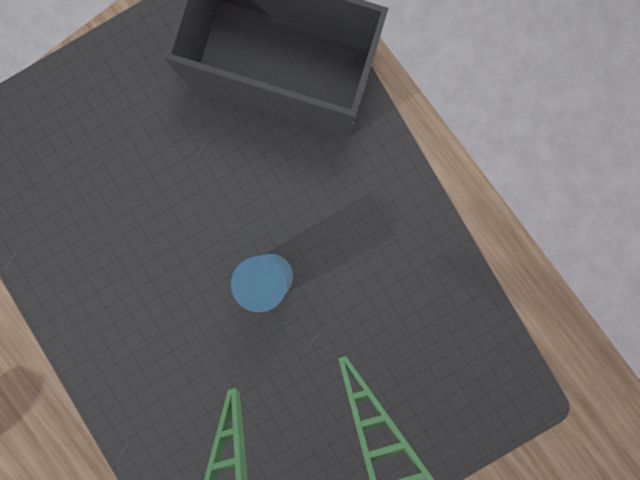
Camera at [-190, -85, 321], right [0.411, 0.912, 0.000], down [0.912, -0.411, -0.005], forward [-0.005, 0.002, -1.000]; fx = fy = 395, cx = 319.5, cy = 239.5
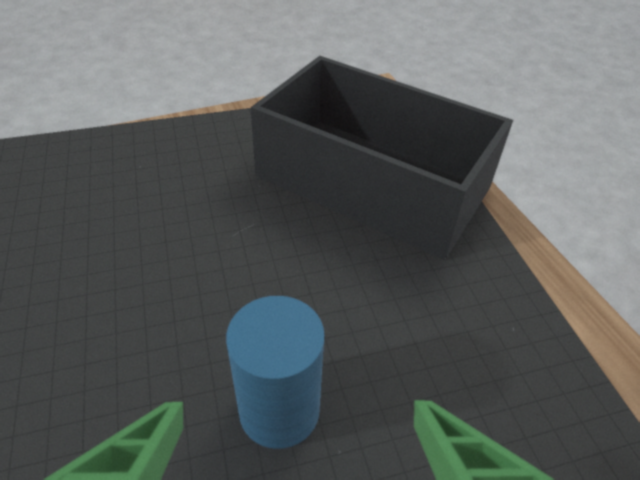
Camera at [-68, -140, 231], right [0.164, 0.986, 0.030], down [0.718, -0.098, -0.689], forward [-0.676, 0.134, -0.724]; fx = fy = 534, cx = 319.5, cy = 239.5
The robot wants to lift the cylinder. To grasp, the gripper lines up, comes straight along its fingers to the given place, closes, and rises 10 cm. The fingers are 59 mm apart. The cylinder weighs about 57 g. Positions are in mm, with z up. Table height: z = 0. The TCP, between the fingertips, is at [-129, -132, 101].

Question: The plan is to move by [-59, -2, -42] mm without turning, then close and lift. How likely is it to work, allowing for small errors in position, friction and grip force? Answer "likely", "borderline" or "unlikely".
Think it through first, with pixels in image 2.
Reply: Open fingertips: [197, 320] and [349, 320]
Their height above the table: 59 mm
Way in: clear.
The fingers overlap it by 7 mm from their tips.
Width at the pads: 36 mm
Once gripped, the pads press on it head-on.
Weight: about 57 g
Center of mass: [277, 375]
The pads can hold that.
Answer: likely
